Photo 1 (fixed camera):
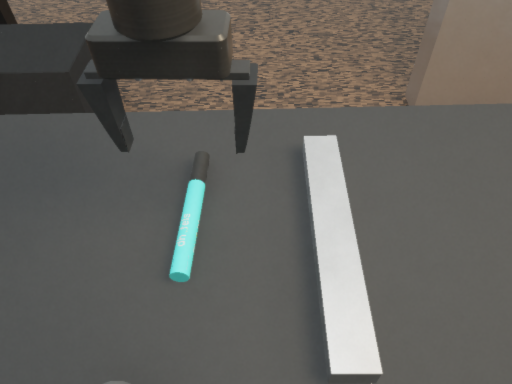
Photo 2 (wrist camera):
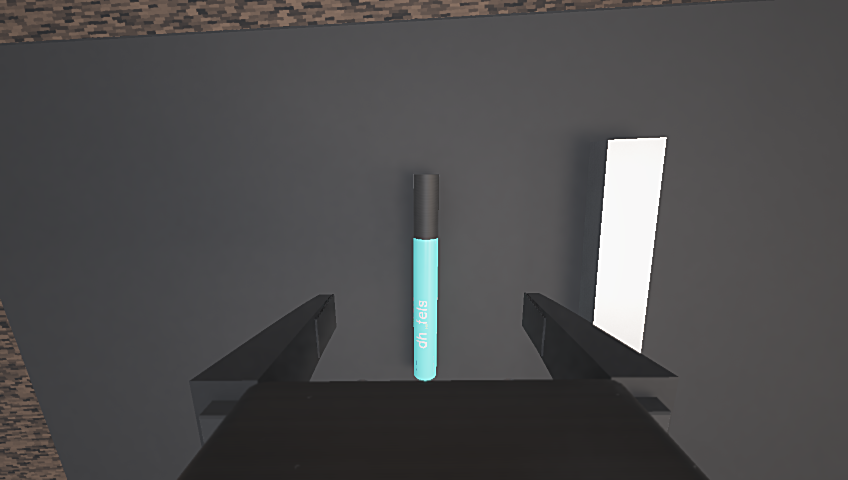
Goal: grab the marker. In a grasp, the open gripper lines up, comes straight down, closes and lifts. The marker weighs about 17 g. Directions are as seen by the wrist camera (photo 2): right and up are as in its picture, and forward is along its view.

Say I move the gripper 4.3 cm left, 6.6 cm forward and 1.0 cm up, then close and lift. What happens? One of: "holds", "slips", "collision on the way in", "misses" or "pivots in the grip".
collision on the way in

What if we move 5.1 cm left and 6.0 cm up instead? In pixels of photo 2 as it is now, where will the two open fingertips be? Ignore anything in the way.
(224, 178) and (412, 177)

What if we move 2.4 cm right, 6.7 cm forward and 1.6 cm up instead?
(399, 264) and (528, 263)

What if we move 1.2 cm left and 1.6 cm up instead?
(309, 276) and (497, 275)

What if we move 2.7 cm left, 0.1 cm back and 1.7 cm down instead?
(276, 348) and (464, 347)

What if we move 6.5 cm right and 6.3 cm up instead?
(477, 173) and (664, 171)

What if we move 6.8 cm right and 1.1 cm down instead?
(483, 334) and (670, 332)

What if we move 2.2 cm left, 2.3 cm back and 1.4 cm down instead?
(261, 358) and (483, 357)

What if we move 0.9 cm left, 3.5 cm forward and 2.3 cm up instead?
(336, 256) and (488, 255)
